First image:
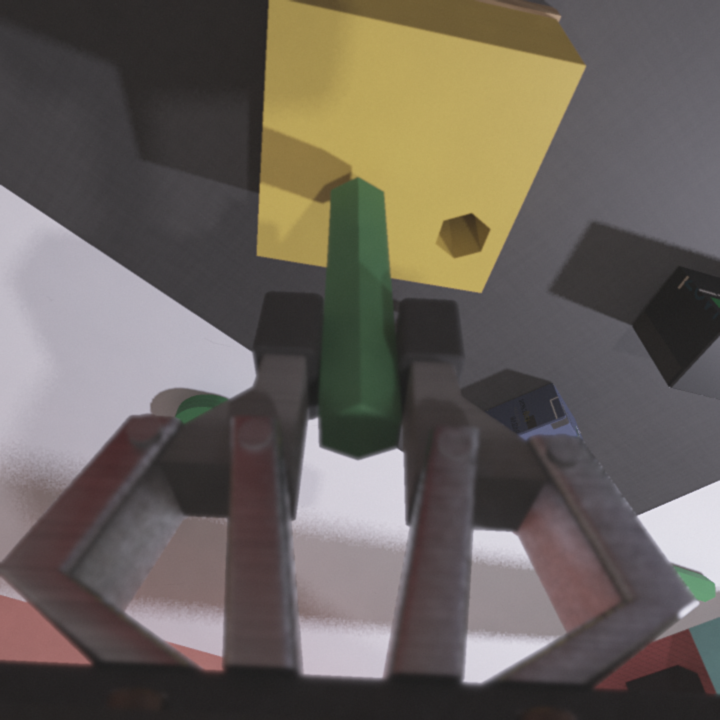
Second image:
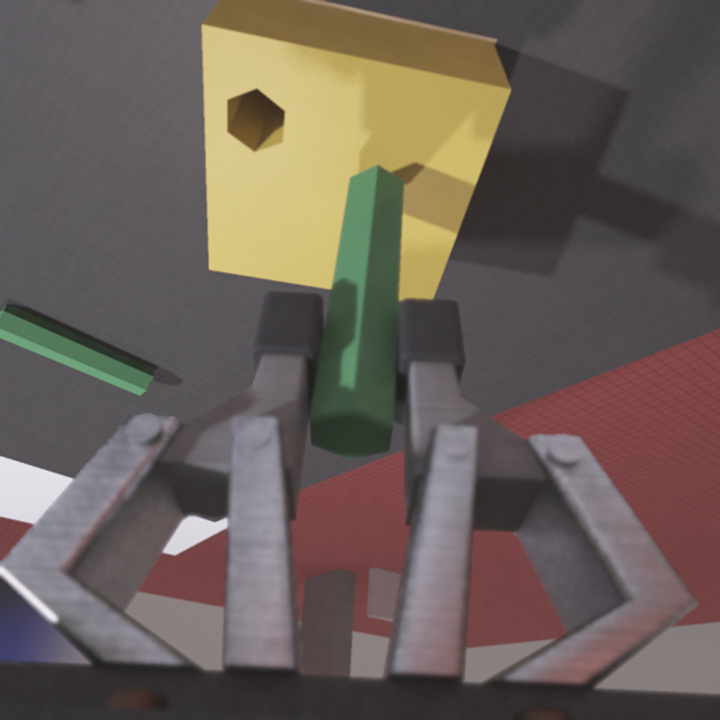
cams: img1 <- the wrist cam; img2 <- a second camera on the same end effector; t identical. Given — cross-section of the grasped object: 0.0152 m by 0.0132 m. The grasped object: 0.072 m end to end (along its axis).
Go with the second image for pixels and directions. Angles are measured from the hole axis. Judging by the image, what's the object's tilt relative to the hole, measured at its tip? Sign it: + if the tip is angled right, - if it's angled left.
2°
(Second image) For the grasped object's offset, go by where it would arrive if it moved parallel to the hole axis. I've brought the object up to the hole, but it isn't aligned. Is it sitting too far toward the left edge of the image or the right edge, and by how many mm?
The right edge, 31.4 mm
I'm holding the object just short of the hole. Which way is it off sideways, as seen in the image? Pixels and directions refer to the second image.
Right.
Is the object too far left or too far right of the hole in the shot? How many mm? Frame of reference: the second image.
Right, 31.4 mm
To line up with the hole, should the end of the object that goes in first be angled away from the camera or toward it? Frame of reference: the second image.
away
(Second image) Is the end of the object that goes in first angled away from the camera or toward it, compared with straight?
toward
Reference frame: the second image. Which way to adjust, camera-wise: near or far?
Near.
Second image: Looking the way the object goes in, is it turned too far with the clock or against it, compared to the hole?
Against it
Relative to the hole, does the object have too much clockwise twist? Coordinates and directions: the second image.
No.
